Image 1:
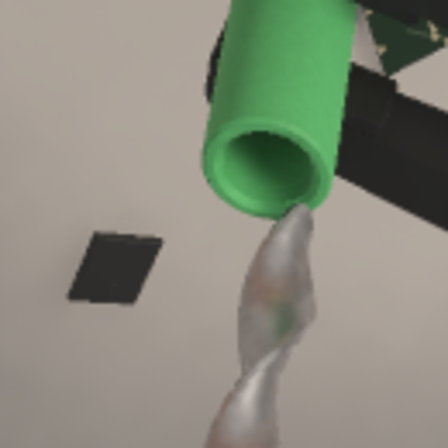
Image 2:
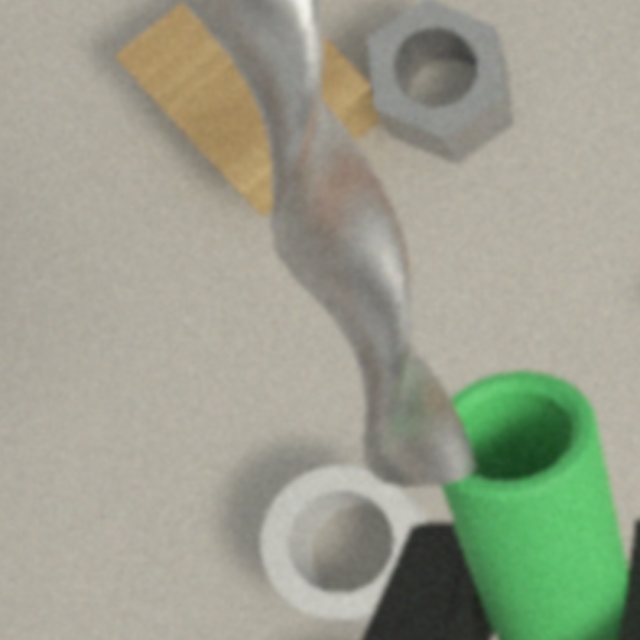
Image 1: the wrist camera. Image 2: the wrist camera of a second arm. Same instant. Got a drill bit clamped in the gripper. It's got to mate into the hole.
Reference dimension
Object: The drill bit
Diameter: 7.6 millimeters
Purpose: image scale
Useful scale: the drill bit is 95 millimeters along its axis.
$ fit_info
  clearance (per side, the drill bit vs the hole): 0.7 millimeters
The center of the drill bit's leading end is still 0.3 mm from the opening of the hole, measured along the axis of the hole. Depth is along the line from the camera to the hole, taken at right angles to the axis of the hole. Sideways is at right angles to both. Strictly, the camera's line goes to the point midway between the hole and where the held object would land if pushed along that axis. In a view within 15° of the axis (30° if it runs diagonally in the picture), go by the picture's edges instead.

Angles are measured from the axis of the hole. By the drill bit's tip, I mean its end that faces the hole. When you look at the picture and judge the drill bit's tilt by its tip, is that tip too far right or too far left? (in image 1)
The tip is too far right.

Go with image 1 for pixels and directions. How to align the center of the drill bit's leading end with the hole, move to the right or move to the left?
left

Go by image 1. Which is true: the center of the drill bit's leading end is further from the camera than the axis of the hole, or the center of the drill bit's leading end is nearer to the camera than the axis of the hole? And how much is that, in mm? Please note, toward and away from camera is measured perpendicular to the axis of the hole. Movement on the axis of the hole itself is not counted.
6.2 mm further

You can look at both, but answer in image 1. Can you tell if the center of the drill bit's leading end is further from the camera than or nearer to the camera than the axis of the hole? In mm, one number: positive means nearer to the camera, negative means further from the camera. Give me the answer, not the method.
-6.2
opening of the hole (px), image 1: (266, 173)
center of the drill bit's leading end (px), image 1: (295, 229)
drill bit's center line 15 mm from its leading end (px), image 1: (269, 347)
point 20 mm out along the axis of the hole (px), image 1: (239, 336)
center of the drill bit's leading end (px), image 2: (424, 469)
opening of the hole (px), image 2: (511, 429)
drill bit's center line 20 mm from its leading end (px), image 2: (345, 255)
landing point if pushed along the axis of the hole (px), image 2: (424, 471)
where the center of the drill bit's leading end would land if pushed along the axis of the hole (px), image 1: (296, 227)
